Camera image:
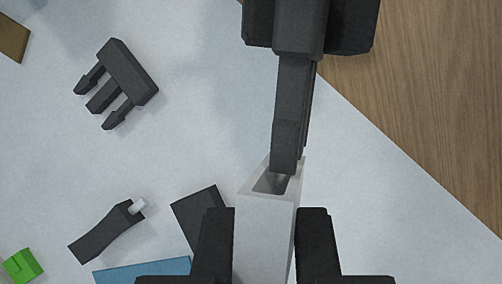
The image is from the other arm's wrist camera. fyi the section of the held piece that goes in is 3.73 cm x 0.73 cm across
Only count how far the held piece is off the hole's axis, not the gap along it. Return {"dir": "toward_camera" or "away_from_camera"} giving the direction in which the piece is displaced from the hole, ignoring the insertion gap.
{"dir": "away_from_camera"}

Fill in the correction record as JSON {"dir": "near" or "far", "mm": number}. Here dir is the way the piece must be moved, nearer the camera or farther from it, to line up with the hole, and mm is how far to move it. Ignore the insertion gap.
{"dir": "near", "mm": 9}

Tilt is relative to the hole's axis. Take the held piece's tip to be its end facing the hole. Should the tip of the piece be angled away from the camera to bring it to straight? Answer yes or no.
no

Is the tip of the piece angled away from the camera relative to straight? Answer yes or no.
yes

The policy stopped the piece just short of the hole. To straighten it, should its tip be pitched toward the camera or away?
Its tip should be pitched toward the camera.

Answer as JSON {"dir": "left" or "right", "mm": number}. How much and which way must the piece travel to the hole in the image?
{"dir": "left", "mm": 3}
